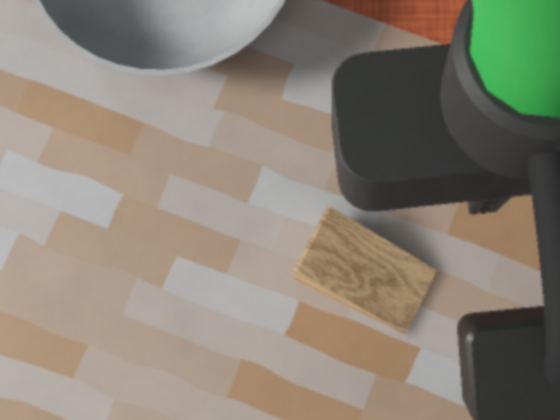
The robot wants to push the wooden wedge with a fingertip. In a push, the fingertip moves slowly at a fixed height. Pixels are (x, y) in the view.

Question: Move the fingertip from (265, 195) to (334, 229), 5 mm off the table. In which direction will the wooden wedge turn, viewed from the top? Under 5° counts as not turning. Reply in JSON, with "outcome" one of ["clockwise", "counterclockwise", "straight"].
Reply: {"outcome": "clockwise"}
